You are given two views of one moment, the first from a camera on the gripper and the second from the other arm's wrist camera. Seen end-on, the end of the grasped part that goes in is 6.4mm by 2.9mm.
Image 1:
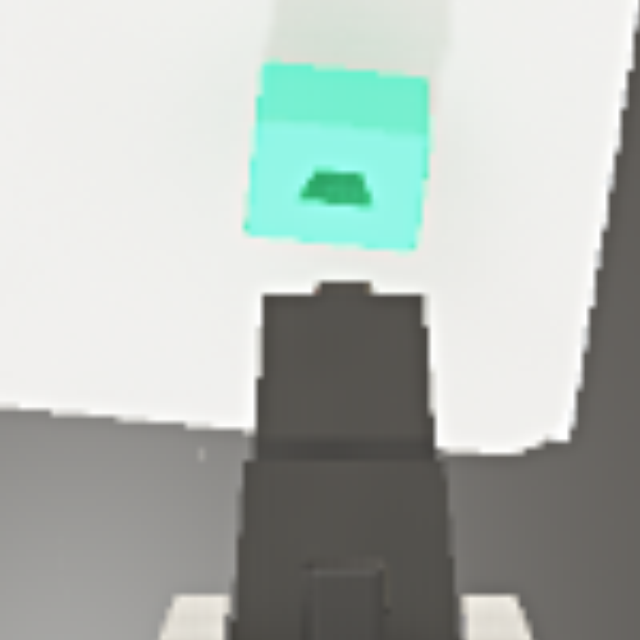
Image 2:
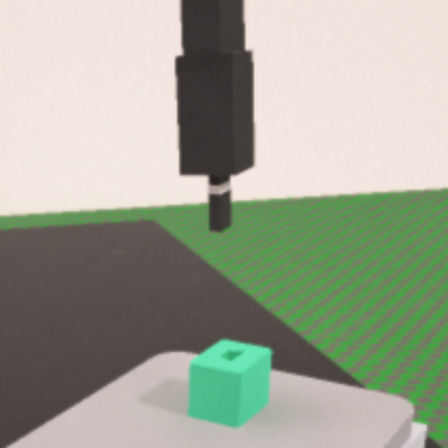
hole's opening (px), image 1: (337, 187)
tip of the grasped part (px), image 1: (343, 296)
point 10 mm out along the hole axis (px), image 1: (336, 241)
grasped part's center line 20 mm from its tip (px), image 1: (344, 417)
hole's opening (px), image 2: (231, 354)
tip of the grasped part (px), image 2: (219, 229)
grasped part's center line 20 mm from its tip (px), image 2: (216, 126)
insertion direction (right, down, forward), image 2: [0.01, 0.92, 0.40]
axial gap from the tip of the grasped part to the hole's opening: 26.0 mm
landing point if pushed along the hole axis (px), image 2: (215, 350)
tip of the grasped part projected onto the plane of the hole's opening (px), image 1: (346, 149)
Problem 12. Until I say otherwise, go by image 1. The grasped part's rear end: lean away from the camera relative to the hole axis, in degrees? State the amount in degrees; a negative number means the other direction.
-4
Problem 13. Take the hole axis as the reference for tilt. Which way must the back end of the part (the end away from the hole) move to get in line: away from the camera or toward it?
Away from the camera
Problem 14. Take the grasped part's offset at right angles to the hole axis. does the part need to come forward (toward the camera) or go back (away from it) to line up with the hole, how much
back, 3.9 mm
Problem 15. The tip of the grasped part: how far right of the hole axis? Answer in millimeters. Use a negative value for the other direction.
0.7
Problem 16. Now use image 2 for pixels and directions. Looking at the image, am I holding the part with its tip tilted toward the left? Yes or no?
No
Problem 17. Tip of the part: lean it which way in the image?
Left
